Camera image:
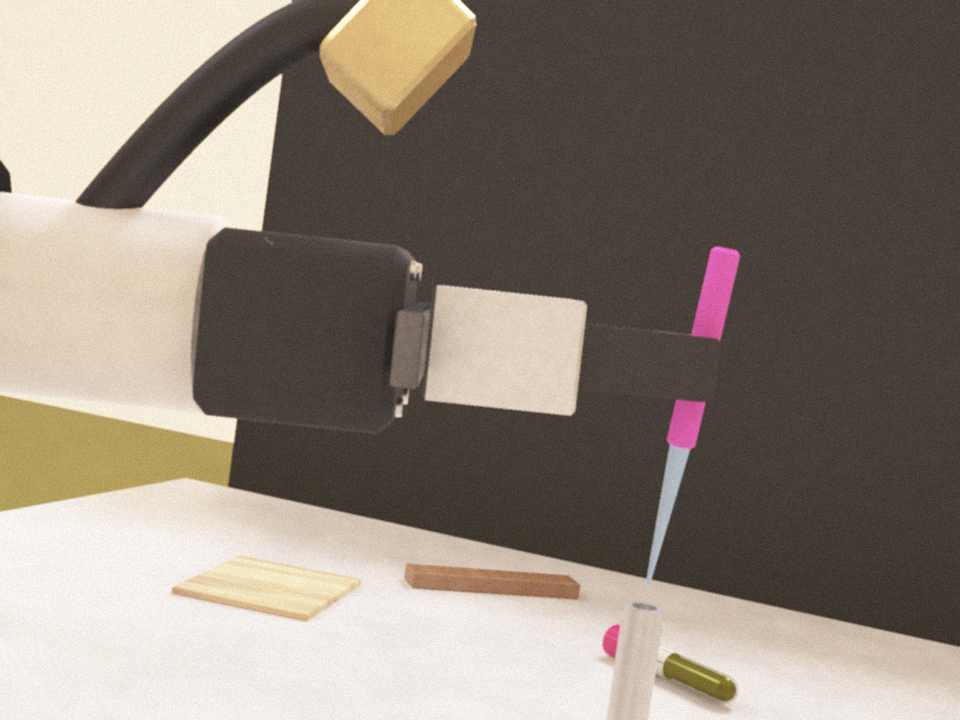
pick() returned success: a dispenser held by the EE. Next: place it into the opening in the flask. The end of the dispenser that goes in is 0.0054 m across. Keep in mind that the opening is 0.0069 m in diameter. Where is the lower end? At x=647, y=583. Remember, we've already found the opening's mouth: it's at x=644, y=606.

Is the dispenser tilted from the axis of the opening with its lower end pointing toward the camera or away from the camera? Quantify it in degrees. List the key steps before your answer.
If it were straight, the dispenser would be seen about 78° from end-on
It's seen about 77° from end-on
Its rear end leans 78 - 77 = 1° toward the camera, so its lower end points away from the camera
Final answer: Away, 1 deg
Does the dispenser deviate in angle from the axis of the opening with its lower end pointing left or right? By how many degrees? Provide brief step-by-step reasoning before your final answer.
Lower end at x=647, y=583
50 mm back along its center line: x=690, y=401
If it were straight, that would be at x=676, y=398
The difference has a component of 14.2 px right
At about 3.85 px/mm, that's 14.2 / 3.85 = 3.7 mm
Its rear end leans asin(3.7 / 50) = 4° that way, so its lower end points left
Final answer: Left, 4 deg
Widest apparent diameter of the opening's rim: 26 px
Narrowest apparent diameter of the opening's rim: 6 px
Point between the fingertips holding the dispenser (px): x=710, y=368
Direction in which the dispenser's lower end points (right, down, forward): [-0.21, 0.97, 0.09]
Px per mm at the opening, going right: 3.8
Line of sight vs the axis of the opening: 77 deg
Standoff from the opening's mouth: 6.2 mm
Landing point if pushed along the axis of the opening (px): x=644, y=606
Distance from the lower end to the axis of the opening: 0.7 mm
